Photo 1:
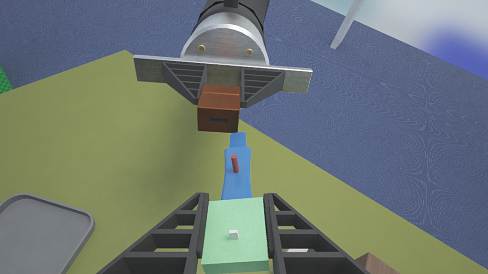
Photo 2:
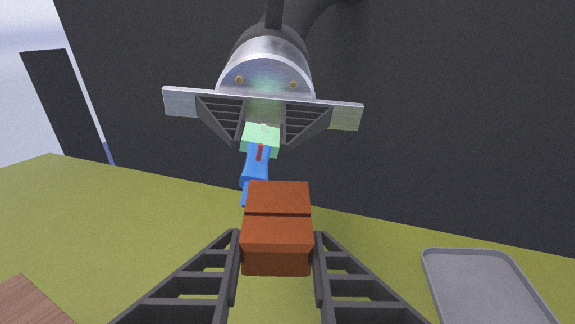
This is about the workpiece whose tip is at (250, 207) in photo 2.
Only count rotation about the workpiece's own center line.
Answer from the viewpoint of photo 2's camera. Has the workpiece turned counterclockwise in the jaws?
no
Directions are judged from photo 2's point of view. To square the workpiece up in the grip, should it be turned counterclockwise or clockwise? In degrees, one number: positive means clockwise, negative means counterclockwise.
-8.1
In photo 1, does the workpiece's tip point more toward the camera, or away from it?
away
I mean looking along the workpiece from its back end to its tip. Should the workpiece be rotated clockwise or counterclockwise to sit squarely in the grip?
clockwise
